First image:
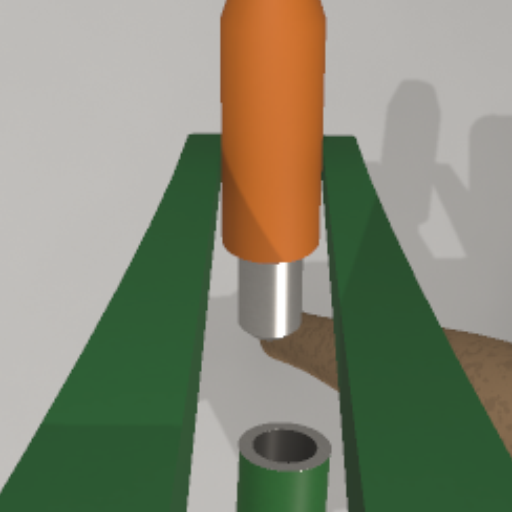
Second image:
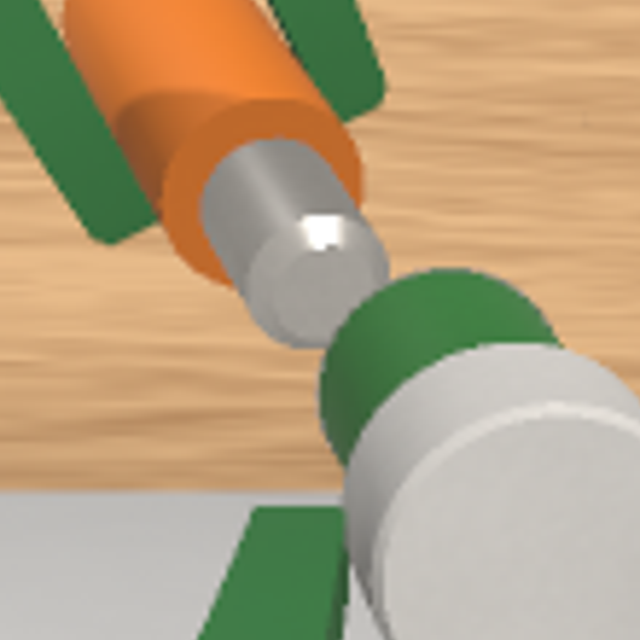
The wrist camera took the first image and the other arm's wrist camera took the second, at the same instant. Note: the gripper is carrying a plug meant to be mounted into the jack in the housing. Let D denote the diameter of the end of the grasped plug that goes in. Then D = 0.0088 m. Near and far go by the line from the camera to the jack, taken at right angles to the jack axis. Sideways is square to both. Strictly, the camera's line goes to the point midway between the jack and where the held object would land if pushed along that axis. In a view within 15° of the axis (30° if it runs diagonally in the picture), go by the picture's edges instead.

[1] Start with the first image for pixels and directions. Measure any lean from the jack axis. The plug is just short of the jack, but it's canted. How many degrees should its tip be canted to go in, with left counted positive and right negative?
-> +2°
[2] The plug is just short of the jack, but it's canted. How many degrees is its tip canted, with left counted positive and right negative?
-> -2°
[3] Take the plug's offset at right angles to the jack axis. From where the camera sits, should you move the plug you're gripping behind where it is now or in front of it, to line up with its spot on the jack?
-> Behind
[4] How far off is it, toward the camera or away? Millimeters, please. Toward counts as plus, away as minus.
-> +0.8 mm
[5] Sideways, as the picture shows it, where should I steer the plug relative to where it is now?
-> Further right
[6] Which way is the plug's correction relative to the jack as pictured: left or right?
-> Right
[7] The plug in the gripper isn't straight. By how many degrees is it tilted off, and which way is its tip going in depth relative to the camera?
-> 10°, tip away from the camera
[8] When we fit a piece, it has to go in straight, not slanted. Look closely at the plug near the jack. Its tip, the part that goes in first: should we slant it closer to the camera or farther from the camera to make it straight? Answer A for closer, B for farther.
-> A
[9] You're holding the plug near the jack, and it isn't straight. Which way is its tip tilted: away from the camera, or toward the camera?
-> away
